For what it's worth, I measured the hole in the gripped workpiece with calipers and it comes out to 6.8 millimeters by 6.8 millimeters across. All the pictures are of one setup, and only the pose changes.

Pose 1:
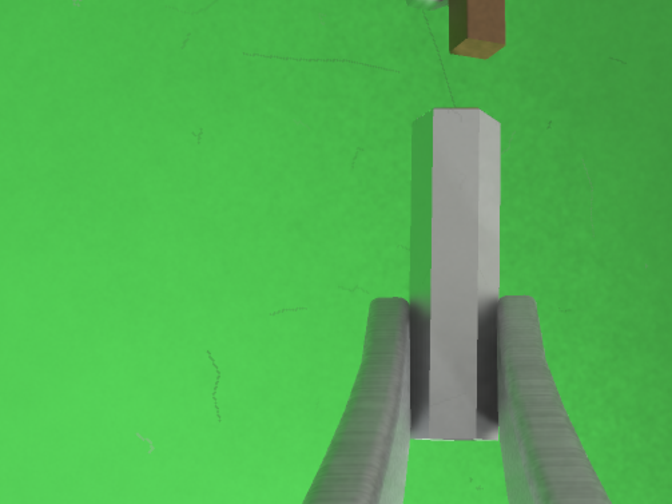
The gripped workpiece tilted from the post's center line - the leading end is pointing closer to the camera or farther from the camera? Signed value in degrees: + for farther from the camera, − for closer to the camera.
3

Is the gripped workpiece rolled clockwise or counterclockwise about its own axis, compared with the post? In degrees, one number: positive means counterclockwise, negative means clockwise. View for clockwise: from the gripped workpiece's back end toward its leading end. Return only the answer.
26

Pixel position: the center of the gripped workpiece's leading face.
(456, 121)

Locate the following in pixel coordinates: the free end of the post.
(477, 49)

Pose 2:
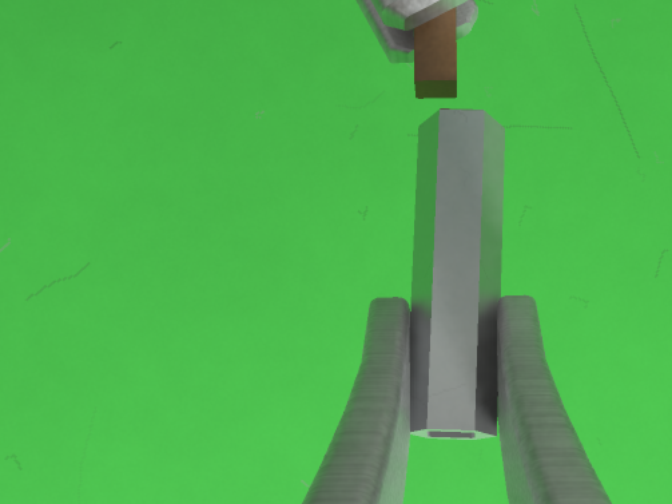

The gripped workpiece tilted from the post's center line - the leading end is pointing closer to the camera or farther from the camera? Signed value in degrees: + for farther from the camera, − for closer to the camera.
3

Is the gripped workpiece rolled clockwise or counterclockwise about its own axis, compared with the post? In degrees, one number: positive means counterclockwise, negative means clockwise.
0

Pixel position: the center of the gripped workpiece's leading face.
(461, 125)

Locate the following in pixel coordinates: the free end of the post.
(436, 89)

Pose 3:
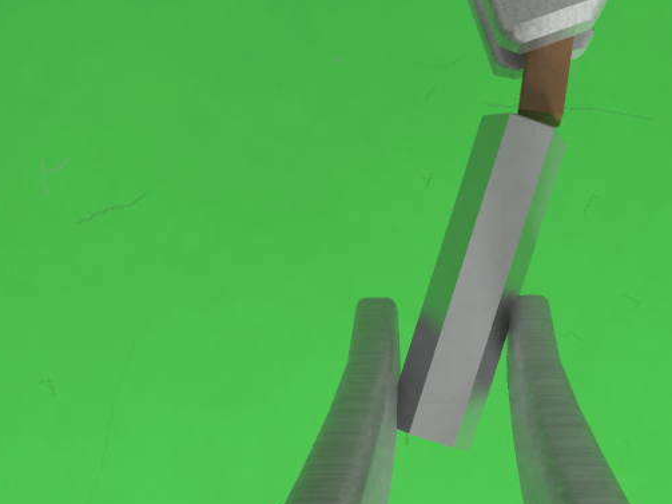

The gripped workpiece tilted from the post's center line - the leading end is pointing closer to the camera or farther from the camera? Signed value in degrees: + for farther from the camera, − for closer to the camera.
0

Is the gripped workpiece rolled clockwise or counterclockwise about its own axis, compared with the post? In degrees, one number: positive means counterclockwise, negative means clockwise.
-7

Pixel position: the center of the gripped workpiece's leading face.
(525, 129)

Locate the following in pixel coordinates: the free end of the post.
(539, 118)

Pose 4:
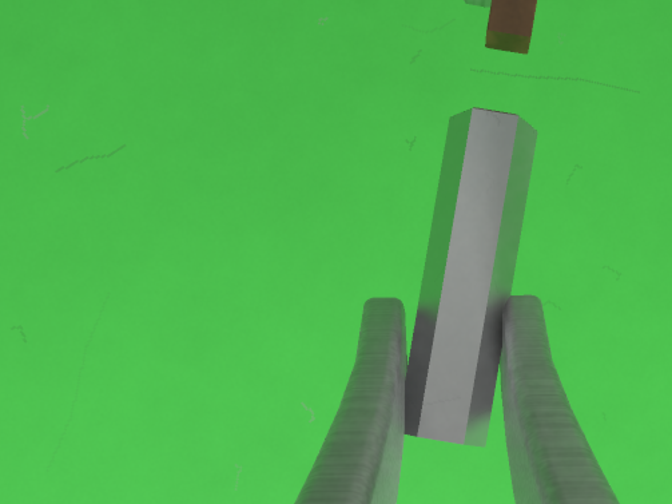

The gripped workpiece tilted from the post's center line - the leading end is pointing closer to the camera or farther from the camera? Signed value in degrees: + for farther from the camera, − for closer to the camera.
0

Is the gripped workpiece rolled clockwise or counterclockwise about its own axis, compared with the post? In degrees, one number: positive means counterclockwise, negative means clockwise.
0

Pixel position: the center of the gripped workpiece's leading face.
(494, 122)

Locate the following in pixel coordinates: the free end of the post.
(507, 42)

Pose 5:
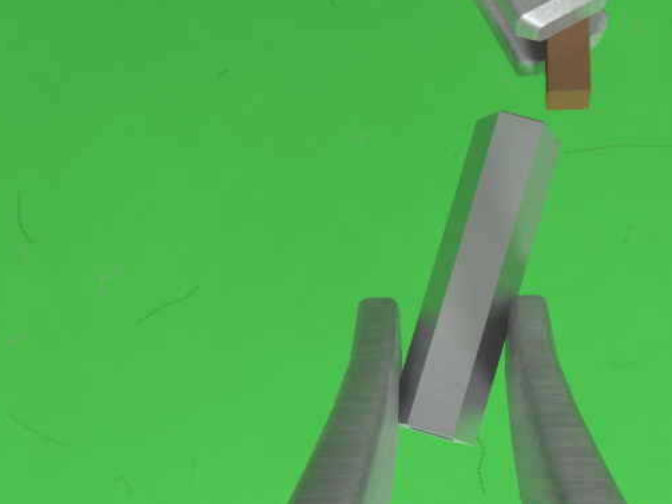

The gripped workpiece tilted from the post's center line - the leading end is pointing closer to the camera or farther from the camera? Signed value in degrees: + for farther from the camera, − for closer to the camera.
0

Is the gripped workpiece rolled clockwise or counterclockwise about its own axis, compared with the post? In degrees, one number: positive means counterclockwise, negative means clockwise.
-4

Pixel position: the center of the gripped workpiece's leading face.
(519, 130)

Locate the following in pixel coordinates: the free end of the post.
(568, 100)

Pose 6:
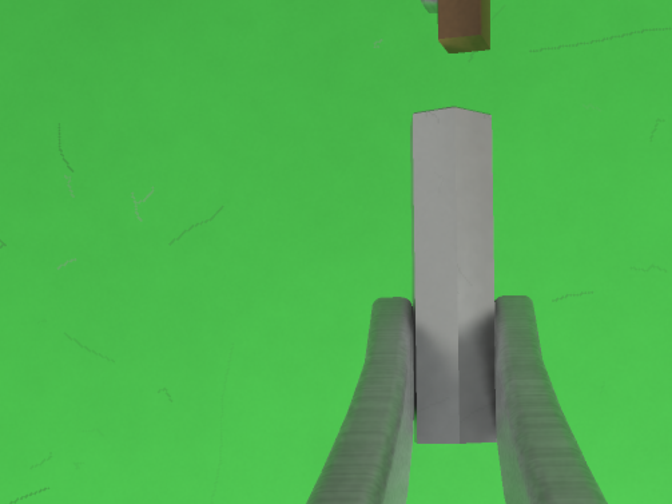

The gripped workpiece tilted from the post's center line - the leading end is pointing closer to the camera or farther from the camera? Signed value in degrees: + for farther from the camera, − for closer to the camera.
2

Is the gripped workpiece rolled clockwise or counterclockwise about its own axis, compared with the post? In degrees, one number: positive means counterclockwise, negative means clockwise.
9

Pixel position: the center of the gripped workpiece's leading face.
(450, 119)

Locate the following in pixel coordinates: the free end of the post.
(464, 44)

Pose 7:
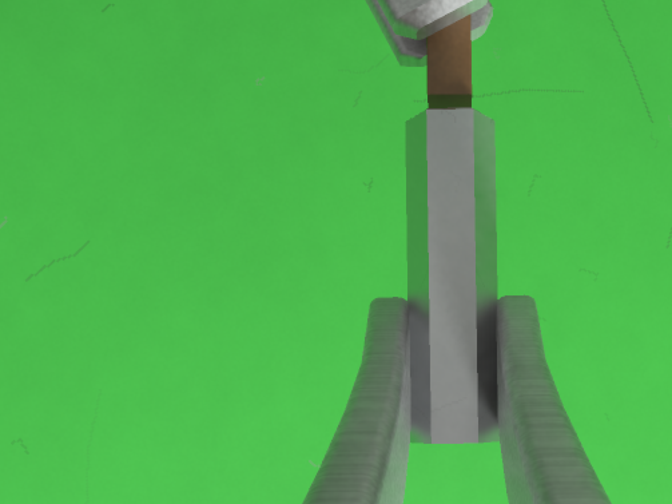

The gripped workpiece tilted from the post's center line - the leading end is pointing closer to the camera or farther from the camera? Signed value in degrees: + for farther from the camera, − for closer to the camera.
0

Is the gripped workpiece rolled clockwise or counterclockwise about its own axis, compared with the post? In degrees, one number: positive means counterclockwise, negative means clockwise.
0

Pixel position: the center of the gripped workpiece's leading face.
(450, 119)

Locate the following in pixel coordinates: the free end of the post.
(449, 101)
